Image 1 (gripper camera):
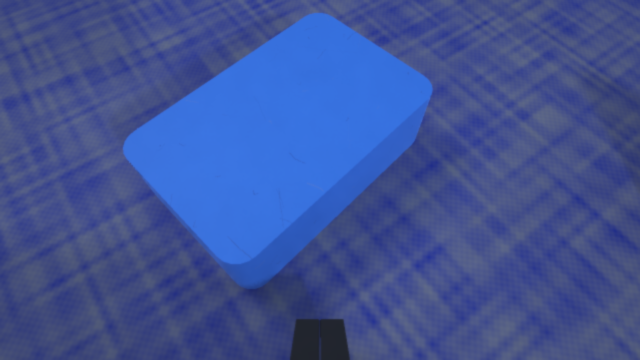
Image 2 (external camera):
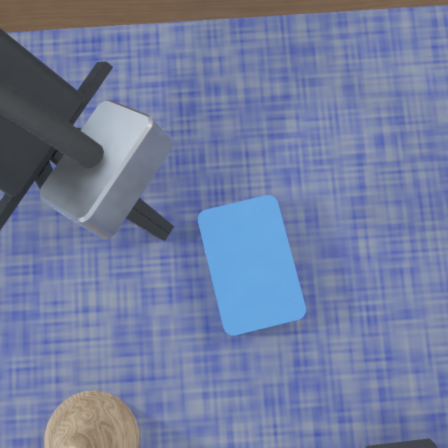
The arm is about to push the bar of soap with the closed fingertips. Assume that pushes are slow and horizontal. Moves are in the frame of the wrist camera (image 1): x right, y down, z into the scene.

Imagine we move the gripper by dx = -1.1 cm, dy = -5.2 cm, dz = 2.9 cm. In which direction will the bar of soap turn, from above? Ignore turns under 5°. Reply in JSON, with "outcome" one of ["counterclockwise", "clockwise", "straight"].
{"outcome": "clockwise"}

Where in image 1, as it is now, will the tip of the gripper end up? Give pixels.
[285, 148]

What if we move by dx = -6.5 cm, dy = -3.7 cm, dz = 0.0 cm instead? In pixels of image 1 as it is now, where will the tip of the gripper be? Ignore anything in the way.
[70, 199]
